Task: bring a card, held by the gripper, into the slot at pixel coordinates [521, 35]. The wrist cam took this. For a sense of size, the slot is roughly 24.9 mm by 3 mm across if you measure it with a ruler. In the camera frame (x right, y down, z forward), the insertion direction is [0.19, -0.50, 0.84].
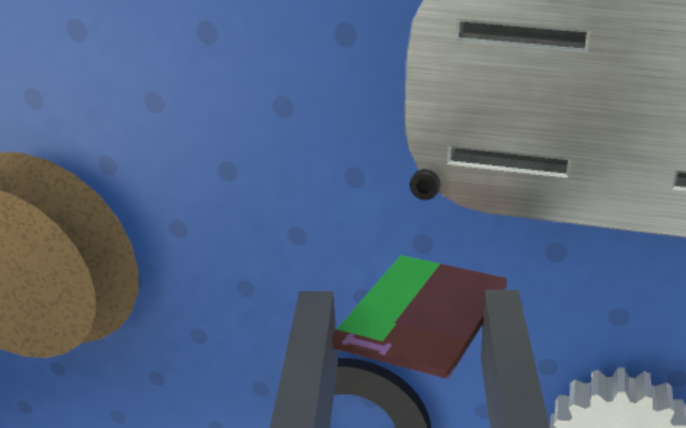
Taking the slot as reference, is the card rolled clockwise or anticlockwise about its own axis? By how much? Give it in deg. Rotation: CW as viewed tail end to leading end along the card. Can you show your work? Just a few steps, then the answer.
Across its leading end, its midline runs from (401, 258) to (507, 281)
Matched to the slot, that would run from (401, 257) to (507, 283)
So it's rolled about 2° anticlockwise
So: 2° anticlockwise

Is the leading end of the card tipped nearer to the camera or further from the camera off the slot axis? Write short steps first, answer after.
Leading end at (453, 270)
30 mm back along its center line: (391, 352)
If it were straight, that would be at (425, 342)
The difference has a component of 25.2 px further from the camera
At about 4.61 px/mm, that's 25.2 / 4.61 = 5.5 mm
Its tail end leans asin(5.5 / 30) = 11° that way, so its leading end points nearer to the camera
So: Nearer

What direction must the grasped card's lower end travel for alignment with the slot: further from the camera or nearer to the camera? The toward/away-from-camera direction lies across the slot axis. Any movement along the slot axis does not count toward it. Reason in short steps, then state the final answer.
Leading end at (453, 270), slot at (521, 35)
Gap along the axis ≈ 15.5 mm
Pushed straight in, it lands at (464, 240)
Its miss has a component of 210.3 px further from the camera
Scale that way ≈ 4.64 px/mm
Offset = 210.3 / 4.64 = 45.3 mm
So: Nearer

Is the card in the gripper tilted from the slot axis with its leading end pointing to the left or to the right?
Right

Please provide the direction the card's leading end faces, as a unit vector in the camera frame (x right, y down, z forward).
[0.40, -0.56, 0.72]
